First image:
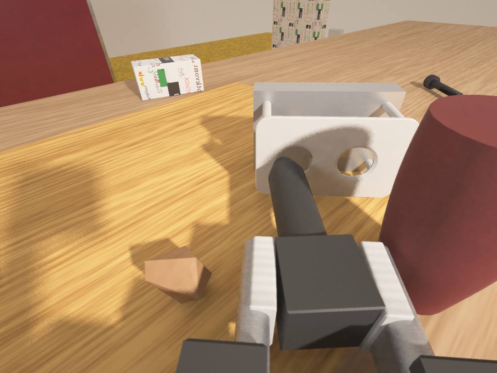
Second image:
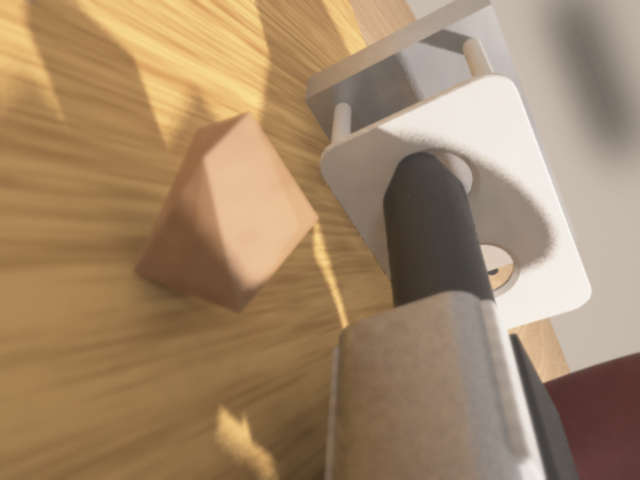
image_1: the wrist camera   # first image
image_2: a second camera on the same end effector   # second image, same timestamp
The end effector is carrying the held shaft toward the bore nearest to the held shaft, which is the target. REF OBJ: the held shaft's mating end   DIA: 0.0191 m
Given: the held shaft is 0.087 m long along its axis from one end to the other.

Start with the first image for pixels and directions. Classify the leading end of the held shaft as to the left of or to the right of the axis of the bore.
left
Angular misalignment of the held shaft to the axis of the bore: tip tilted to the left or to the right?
left
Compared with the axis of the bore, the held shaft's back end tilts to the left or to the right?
right
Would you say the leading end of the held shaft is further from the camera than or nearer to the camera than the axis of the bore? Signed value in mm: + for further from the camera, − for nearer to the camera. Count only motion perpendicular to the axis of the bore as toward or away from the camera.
0
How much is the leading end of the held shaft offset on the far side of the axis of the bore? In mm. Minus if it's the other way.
0
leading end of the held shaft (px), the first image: [283, 165]
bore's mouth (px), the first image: [295, 162]
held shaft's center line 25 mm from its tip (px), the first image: [290, 194]
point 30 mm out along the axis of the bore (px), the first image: [300, 197]
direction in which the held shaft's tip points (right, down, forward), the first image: [-0.04, -0.62, 0.78]
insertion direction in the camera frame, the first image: [0.07, -0.62, 0.78]
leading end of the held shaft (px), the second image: [418, 171]
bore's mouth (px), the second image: [434, 187]
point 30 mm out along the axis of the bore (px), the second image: [447, 265]
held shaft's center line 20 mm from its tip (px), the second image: [428, 225]
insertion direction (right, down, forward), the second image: [0.07, -0.62, 0.78]
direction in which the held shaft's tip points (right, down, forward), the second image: [0.01, -0.70, 0.72]
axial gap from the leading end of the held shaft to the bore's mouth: 1 mm
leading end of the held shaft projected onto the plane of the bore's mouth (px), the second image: [418, 169]
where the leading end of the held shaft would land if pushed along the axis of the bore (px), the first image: [283, 164]
